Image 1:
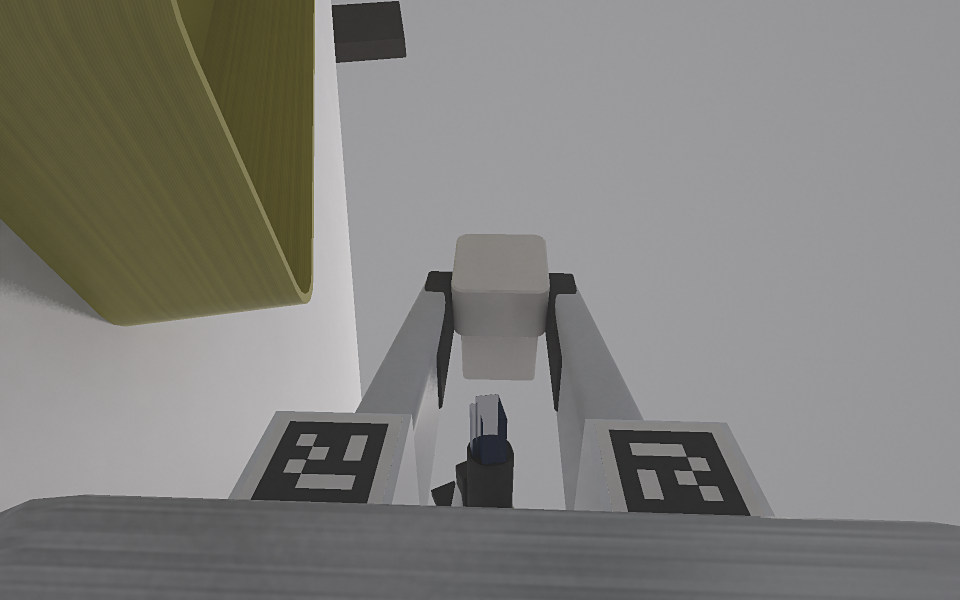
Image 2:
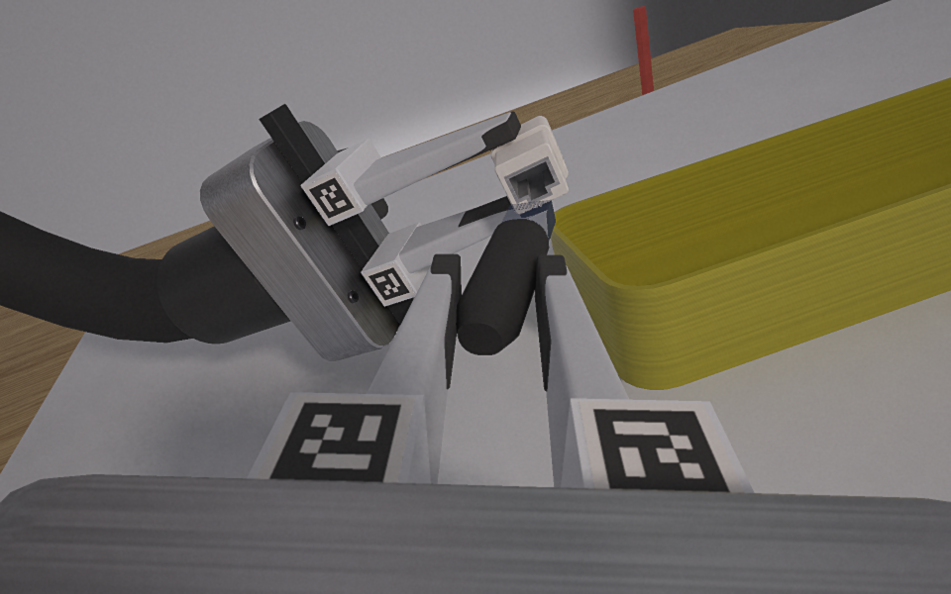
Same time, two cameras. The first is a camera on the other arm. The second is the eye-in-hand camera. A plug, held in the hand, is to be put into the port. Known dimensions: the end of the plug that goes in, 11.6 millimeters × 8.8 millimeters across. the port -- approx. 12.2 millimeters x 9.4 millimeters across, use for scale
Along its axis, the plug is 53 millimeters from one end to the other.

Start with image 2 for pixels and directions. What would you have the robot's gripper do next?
Swing the plug's back end 15 degrees right and 5 degrees closer to the camera, pivoting on its tip. Roll it 12 degrees counterclockwise, as seen from its back end. Move the plug 0.8 mm right and 2.3 mm closer to the camera. Then slide it straight in.
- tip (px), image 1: (490, 406)
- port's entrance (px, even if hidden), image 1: (499, 353)
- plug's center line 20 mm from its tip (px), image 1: (490, 463)
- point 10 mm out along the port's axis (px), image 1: (498, 379)
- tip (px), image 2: (533, 212)
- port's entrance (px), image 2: (531, 180)
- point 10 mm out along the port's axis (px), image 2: (533, 191)
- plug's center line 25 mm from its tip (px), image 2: (512, 262)
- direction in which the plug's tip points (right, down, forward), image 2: [0.28, -0.60, 0.75]
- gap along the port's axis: 19.5 mm
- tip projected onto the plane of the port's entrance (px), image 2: (530, 188)
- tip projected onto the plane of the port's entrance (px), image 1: (491, 357)
